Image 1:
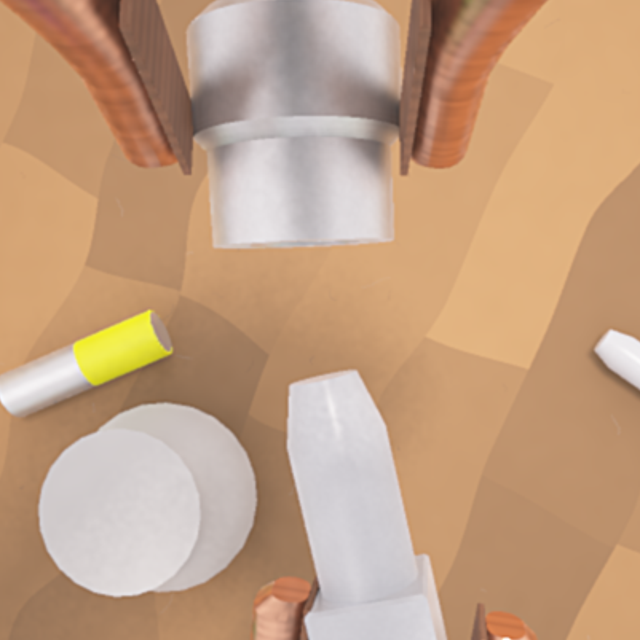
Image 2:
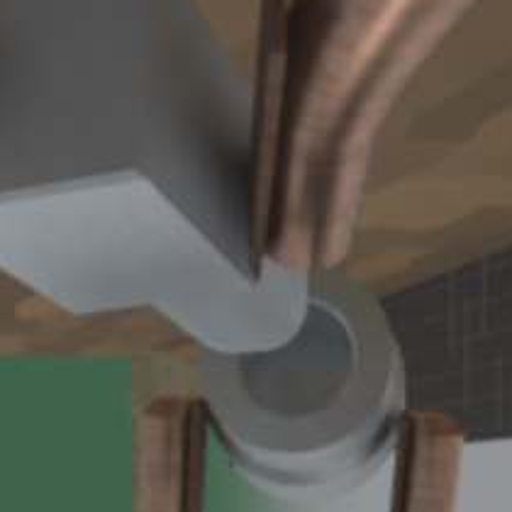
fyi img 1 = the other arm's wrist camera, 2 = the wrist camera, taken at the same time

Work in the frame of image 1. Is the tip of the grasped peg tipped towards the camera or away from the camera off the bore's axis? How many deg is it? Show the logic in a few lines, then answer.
If it were straight, the grasped peg would be seen about 98° from end-on
It's seen about 94° from end-on
Its back end leans 98 - 94 = 4° towards the camera, so its tip points away from the camera
=> 4° away
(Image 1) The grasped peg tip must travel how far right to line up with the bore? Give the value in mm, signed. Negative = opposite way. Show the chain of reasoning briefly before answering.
Tip at [323, 377], bore at [304, 243]
Gap along the axis ≈ 17.7 mm
Pushed straight in, it lands at [316, 243]
Its miss has a component of 12.6 px right
Scale that way ≈ 7.73 px/mm
Offset = 12.6 / 7.73 = 1.6 mm
=> -1.6
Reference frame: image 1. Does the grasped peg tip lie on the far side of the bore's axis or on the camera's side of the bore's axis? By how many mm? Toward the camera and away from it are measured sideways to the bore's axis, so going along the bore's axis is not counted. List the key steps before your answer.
Image 1: tip at [323, 377], bore at [304, 243]
Image 2: tip at [264, 308], bore at [294, 357]
Let g be the gap along the axis, d the offset away from image 1's camera, and s the offset to the right in image 1
s ≈ 1.6 mm
In image 1 it looks 17.6 mm out along the axis: 1.0 g + 0.04 d = 17.6
In image 2 it looks 5.7 mm out along the axis: 0.3 g + 0.87 d + 0.39 s = 5.7
Solving: g = 17.6 mm, d = -0.2 mm
=> 0.2 mm to the camera's side
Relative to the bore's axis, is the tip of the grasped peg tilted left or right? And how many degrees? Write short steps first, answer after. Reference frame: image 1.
Tip at [323, 377]
30 mm back along its center line: [371, 590]
If it were straight, that would be at [332, 590]
The difference has a component of 38.2 px right
At about 7.24 px/mm, that's 38.2 / 7.24 = 5.3 mm
Its back end leans asin(5.3 / 30) = 10° that way, so its tip points left
=> 10° left
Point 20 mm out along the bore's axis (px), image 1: [311, 395]
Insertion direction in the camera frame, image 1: [-0.04, -0.99, -0.15]
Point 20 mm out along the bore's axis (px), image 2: [278, 300]
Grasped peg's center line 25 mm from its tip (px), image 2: [180, 224]
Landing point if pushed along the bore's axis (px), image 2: [280, 357]
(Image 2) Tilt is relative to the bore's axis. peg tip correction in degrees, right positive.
-11
